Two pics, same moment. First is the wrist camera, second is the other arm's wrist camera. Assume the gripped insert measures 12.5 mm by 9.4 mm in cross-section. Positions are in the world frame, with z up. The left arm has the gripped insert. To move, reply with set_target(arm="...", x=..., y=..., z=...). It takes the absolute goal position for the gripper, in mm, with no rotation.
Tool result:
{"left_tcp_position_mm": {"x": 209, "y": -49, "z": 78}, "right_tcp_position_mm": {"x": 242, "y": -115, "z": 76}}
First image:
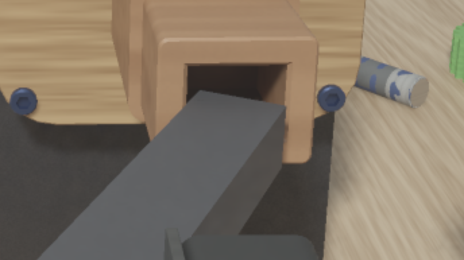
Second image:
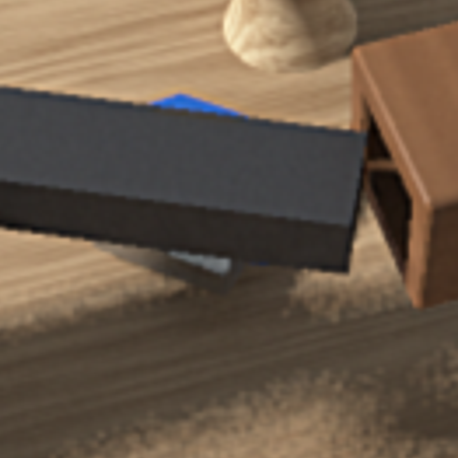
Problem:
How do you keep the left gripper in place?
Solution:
set_target(arm="left", x=209, y=-49, z=78)
